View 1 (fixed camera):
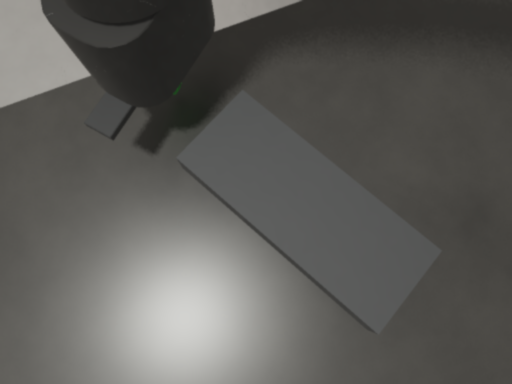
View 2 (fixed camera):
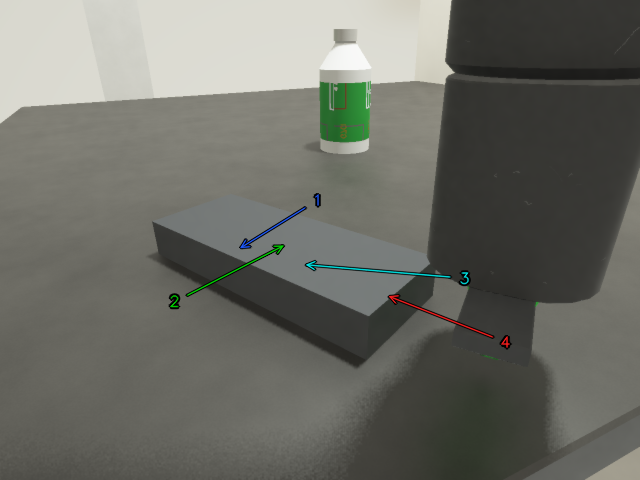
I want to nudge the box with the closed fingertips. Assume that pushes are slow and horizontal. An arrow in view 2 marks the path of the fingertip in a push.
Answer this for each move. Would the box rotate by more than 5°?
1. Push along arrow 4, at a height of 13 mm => No
